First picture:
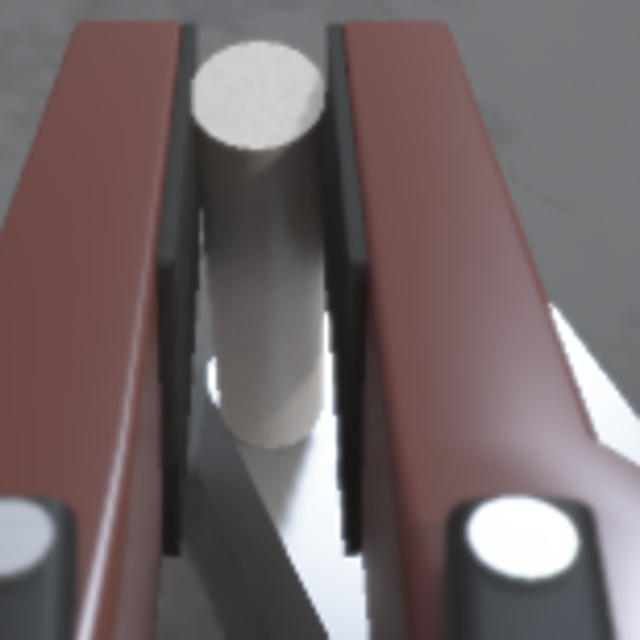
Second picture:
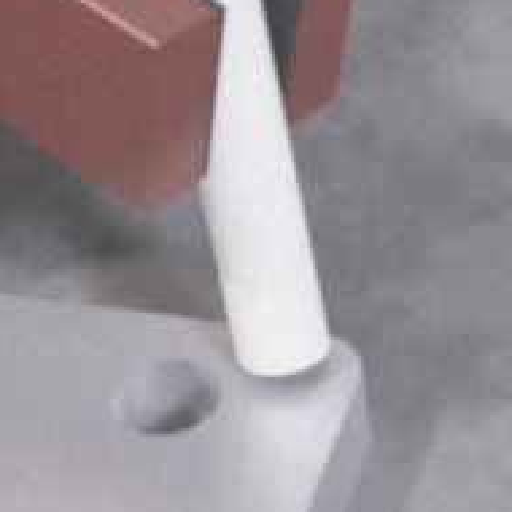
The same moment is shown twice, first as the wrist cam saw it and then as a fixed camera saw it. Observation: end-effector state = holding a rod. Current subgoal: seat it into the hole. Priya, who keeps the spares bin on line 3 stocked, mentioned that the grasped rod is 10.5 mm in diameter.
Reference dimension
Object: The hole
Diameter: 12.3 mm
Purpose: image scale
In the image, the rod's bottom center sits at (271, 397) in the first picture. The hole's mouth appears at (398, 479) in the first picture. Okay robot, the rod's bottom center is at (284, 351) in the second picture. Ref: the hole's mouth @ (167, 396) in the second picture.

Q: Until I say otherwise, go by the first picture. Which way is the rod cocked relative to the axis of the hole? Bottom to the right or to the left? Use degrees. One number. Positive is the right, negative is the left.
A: 5
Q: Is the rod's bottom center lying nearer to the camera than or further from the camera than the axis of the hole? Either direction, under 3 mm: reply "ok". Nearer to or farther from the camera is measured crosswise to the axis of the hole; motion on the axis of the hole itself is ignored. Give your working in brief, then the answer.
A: The first picture: bottom at (271, 397), hole at (398, 479)
The second picture: bottom at (284, 351), hole at (167, 396)
Let g be the gap along the axis, d the offset away from the first picture's camera, and s the offset to the right in the first picture
s ≈ -13.4 mm
In the first picture it looks 3.8 mm out along the axis: 0.64 g + 0.77 d + 0.05 s = 3.8
In the second picture it looks 2.3 mm out along the axis: 0.73 g - 0.61 d - 0.31 s = 2.3
Solving: g = 1.4 mm, d = 4.7 mm
Answer: Further
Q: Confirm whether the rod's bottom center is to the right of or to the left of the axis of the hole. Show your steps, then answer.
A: Bottom at (271, 397), hole at (398, 479)
Gap along the axis ≈ 1.4 mm
Pushed straight in, it lands at (269, 407)
Its miss has a component of 140.2 px to the left
Scale that way ≈ 10.49 px/mm
Offset = 140.2 / 10.49 = 13.4 mm
Answer: Left
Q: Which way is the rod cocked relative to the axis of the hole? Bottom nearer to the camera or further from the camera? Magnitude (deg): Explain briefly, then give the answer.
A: If it were straight, the rod would be seen about 41° from end-on
It's seen about 28° from end-on
Its top leans 41 - 28 = 13° nearer to the camera, so its bottom points further from the camera
Answer: 13 deg further
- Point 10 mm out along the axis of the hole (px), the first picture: (415, 406)
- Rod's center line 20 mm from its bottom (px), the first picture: (266, 284)
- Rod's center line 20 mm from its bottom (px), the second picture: (250, 194)
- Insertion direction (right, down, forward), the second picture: [0.04, 0.72, 0.70]
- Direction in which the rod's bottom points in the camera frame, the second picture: [0.13, 0.86, 0.50]
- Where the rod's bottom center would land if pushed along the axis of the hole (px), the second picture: (285, 360)
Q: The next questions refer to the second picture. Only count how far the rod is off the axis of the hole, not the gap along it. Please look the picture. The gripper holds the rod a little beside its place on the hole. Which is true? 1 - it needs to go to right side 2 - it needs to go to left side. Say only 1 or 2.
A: 2
